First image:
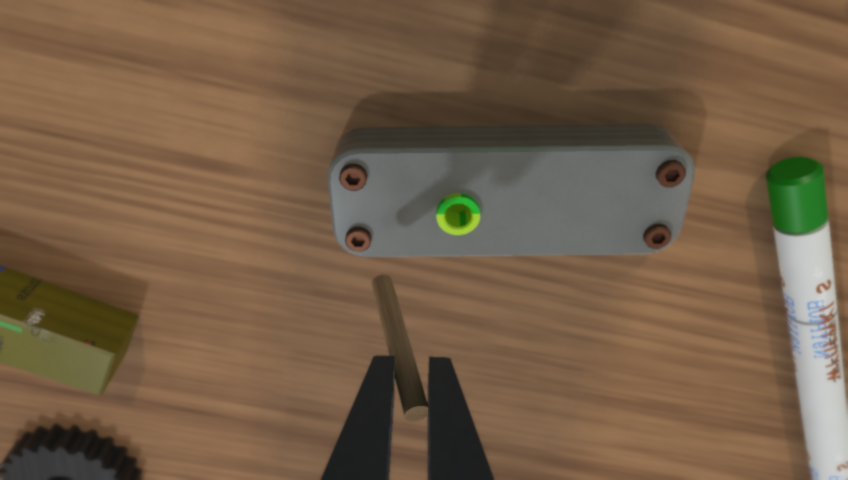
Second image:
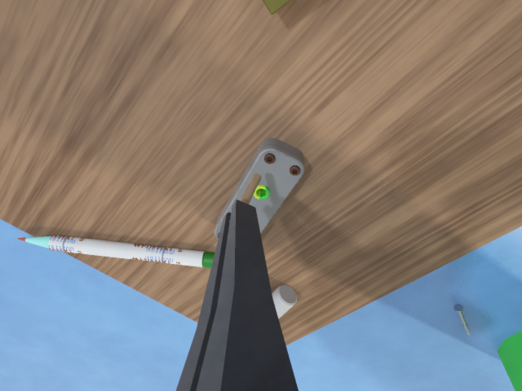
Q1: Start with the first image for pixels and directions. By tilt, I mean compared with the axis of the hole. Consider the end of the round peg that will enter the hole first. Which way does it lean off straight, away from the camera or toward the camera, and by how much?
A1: Toward the camera, 8.9°
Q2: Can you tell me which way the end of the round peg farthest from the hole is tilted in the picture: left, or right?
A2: Right
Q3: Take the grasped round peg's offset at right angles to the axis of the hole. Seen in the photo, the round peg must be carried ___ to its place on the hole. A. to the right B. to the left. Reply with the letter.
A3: A
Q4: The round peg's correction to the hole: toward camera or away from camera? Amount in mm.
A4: Toward camera, 9.5 mm.
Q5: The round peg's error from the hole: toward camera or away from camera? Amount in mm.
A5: Away from camera, 9.5 mm.
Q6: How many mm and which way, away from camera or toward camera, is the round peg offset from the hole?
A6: 9.5 mm away from the camera.
